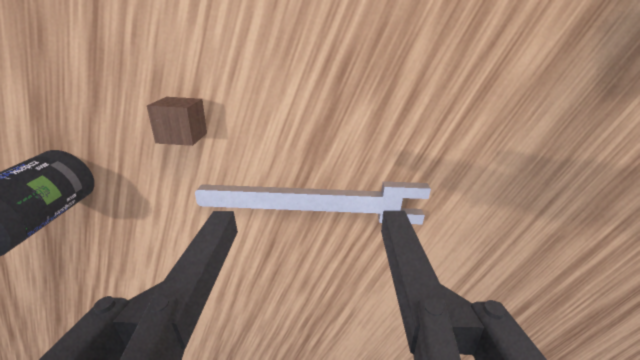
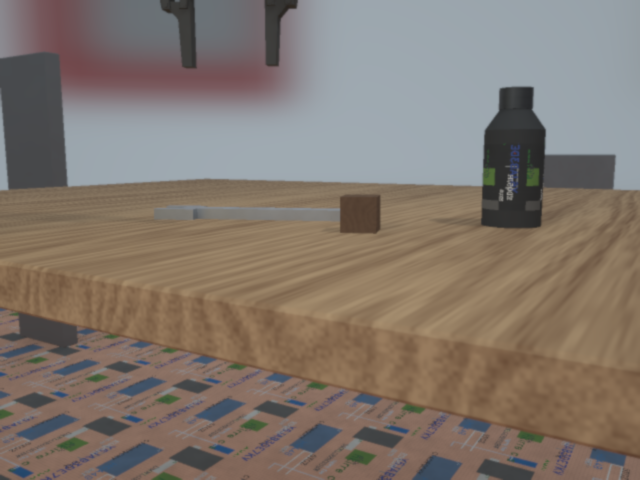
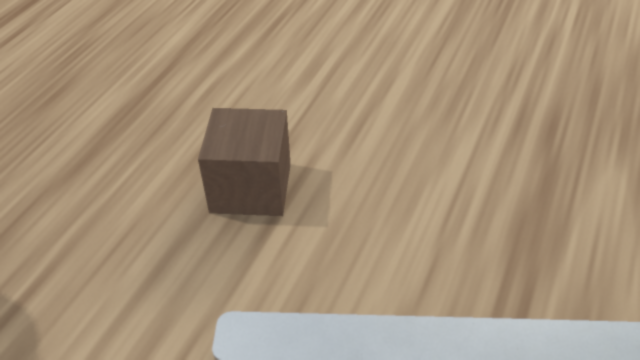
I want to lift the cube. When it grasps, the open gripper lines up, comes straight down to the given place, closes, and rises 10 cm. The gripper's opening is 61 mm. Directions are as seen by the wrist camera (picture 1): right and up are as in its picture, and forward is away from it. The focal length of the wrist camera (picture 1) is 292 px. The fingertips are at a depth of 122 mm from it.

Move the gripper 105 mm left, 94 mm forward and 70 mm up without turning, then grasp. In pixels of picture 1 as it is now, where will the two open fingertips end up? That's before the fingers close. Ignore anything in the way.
[131, 110] and [212, 108]

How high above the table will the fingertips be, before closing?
21 mm

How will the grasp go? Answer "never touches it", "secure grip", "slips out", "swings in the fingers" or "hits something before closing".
secure grip

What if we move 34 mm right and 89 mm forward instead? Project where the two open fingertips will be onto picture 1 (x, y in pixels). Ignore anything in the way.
[317, 204] and [402, 204]

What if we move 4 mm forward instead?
[238, 220] and [380, 220]

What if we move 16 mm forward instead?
[245, 217] and [374, 217]

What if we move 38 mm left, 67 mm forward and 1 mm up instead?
[206, 206] and [300, 205]
